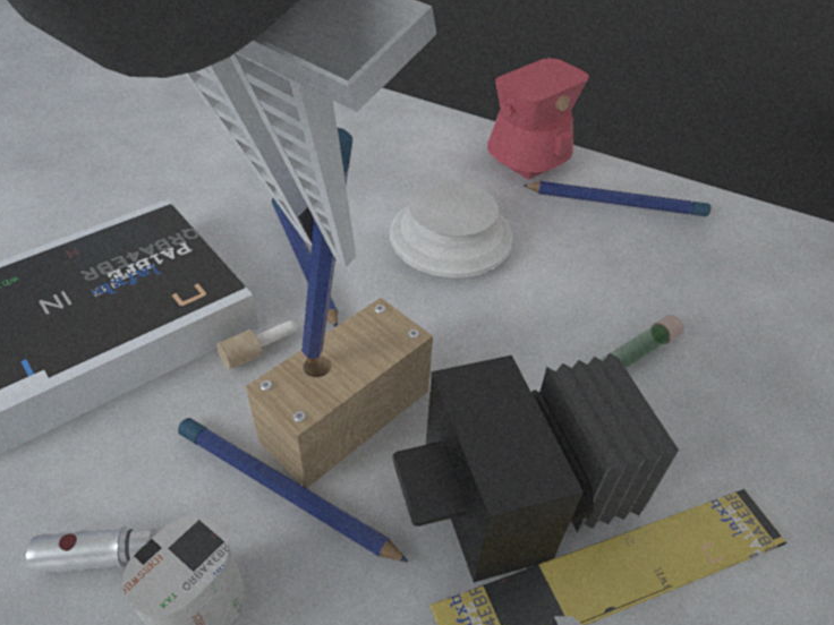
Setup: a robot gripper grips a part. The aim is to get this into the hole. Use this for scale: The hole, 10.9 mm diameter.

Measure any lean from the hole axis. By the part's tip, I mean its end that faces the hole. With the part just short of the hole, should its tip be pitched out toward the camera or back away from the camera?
Out toward the camera

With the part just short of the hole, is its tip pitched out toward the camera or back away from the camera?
Back away from the camera

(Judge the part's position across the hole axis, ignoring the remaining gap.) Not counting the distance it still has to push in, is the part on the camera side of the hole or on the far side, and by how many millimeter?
On the far side, 1.2 mm.

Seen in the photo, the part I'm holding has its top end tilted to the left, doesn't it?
No

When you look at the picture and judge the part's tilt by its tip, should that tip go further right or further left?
The tip should go further right.

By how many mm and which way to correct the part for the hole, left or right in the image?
2.4 mm right

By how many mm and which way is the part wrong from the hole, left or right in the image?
2.4 mm left
